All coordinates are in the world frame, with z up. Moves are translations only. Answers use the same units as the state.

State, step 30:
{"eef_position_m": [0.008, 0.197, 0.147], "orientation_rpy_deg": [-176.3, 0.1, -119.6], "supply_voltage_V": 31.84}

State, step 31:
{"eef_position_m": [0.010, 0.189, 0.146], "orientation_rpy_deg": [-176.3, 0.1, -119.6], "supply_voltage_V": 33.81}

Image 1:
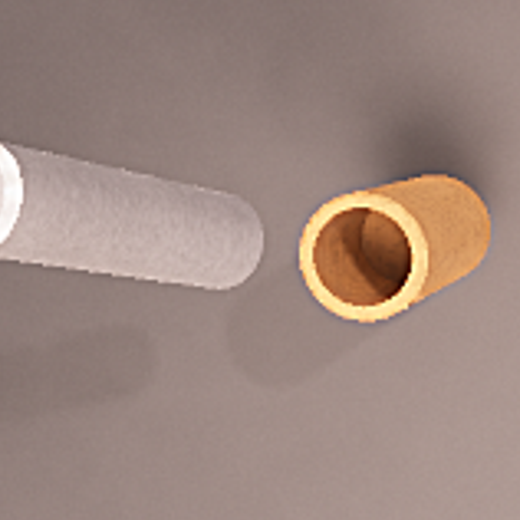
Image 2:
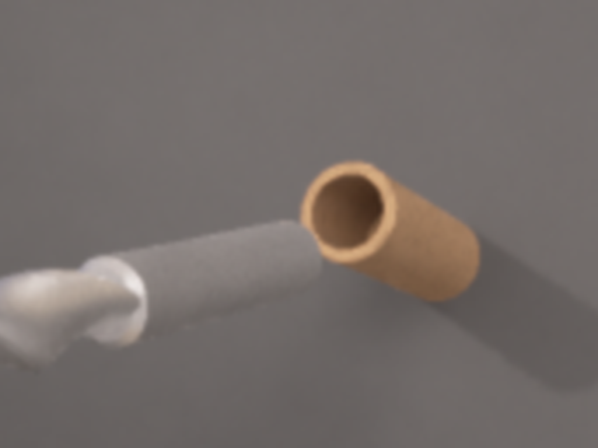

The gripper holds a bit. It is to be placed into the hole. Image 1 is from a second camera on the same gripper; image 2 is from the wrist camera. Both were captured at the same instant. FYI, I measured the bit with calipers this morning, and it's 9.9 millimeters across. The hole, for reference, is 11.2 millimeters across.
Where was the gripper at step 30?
[0.008, 0.197, 0.147]
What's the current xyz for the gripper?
[0.010, 0.189, 0.146]
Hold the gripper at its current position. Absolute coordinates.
[0.010, 0.189, 0.146]
